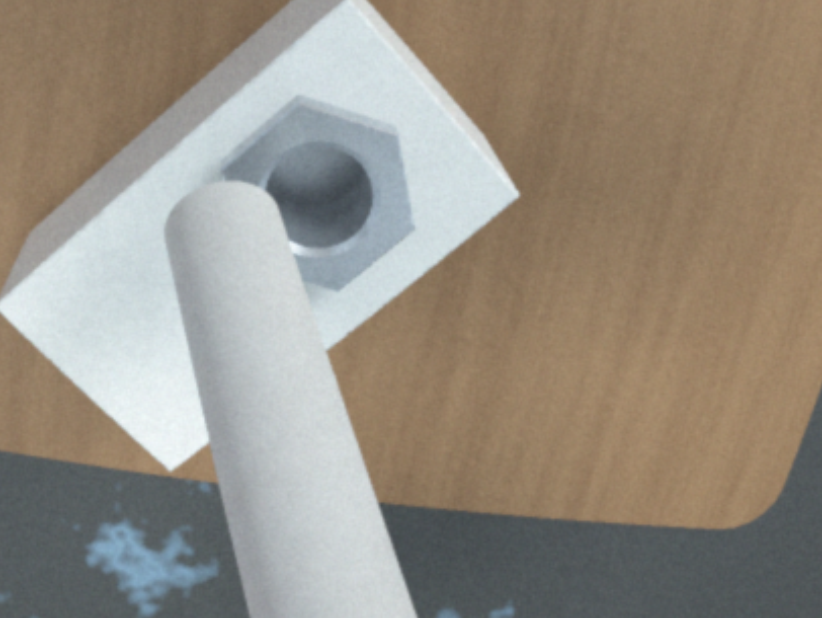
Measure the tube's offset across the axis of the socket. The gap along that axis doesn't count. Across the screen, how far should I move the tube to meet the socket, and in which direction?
17 mm to the right
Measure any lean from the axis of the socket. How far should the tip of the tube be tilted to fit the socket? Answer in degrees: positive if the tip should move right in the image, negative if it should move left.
+11°
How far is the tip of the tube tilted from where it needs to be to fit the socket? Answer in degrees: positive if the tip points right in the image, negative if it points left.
-11°
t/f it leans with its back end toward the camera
false
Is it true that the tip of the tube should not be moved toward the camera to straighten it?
Yes
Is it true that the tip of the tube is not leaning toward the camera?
No
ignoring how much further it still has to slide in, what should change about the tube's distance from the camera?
make it farther
